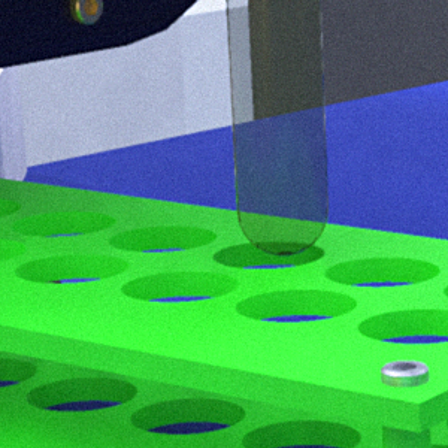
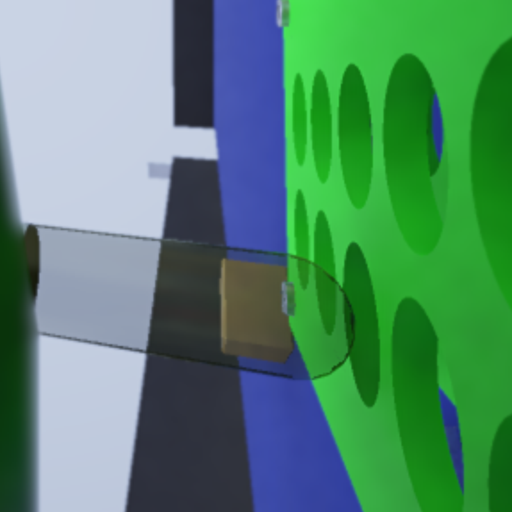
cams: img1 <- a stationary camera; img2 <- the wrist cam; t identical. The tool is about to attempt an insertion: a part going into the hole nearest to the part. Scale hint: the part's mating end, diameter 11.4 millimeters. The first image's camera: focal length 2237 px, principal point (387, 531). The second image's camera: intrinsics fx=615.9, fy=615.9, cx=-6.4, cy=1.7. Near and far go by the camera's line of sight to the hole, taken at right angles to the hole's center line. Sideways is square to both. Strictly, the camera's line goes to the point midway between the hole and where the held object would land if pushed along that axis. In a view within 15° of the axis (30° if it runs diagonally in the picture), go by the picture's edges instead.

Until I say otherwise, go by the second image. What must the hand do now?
Move the part 2 mm to the near side. Then push it straight in.
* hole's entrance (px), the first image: (268, 254)
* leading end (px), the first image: (284, 253)
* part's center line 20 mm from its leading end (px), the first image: (277, 92)
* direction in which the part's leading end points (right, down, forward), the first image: [0.03, 0.93, 0.36]
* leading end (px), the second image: (353, 323)
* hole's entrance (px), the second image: (359, 320)
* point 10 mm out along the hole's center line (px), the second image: (245, 304)
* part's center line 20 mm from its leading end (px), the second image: (142, 292)
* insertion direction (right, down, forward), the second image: [0.95, 0.00, -0.31]
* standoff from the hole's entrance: 0 mm
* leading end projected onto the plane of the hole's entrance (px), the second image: (355, 323)
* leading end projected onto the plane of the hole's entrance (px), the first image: (284, 255)

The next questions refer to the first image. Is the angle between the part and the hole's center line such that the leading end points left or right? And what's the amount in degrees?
0°
